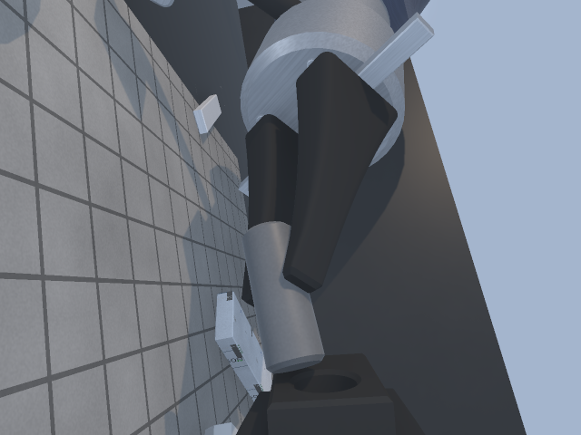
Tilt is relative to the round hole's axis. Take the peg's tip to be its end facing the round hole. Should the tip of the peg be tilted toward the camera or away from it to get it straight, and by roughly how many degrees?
Away from the camera, 21.9°

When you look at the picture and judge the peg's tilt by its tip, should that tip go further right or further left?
The tip should go further left.

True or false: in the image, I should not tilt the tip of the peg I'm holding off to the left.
False

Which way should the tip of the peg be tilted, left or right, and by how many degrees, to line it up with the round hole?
Left, 9.8 degrees

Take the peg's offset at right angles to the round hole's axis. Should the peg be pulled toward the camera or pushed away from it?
pulled

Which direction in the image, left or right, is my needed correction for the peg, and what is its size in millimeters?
Right, 7 mm

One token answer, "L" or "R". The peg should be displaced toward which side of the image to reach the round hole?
R

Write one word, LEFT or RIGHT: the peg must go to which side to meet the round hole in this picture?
RIGHT
